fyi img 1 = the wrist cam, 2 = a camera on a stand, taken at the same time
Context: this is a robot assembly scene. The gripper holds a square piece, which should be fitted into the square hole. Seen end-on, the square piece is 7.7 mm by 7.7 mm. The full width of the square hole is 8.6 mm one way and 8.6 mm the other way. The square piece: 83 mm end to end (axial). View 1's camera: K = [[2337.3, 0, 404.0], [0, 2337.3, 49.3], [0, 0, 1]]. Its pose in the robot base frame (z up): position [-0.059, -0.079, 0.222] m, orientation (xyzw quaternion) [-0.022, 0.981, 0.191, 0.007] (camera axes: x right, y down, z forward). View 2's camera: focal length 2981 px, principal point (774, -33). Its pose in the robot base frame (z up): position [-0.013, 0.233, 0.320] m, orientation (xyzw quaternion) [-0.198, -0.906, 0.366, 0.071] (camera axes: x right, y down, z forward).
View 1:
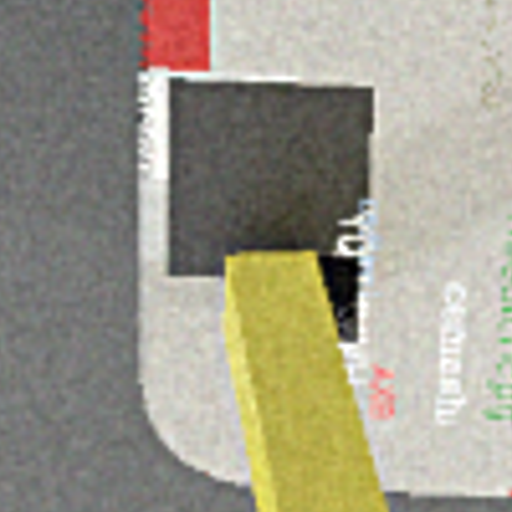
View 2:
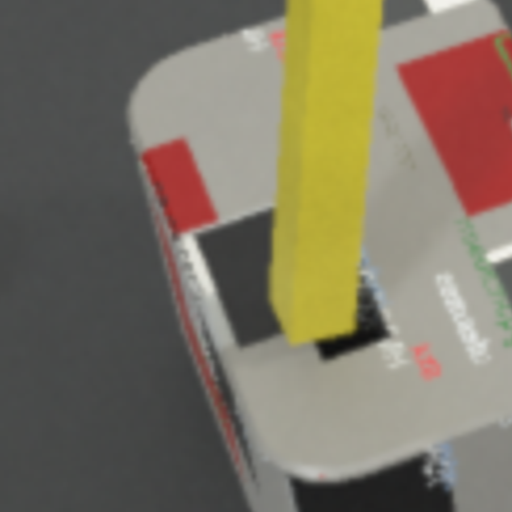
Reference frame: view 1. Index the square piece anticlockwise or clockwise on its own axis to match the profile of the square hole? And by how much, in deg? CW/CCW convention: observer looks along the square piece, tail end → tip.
0 deg
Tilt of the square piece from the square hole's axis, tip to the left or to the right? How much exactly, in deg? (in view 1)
left, 11 deg
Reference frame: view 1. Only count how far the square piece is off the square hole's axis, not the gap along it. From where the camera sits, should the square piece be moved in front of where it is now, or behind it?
behind
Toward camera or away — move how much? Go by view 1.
1.0 mm away from the camera.
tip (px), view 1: (268, 293)
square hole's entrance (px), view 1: (310, 298)
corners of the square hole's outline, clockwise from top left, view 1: (261, 252), (360, 256), (357, 343), (260, 339)
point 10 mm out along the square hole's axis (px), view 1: (303, 355)
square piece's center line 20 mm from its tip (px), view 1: (297, 412)
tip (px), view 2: (311, 314)
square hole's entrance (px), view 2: (346, 323)
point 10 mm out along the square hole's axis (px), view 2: (335, 269)
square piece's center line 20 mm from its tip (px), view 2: (320, 194)
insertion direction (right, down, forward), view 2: [0.02, 0.69, 0.72]
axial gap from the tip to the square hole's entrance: 0.20 cm
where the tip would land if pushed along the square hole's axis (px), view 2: (313, 324)
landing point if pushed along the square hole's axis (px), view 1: (270, 282)
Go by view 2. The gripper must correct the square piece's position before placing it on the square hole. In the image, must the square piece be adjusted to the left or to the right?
To the right
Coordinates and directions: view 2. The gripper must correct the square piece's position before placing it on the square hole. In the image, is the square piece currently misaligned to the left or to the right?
To the left
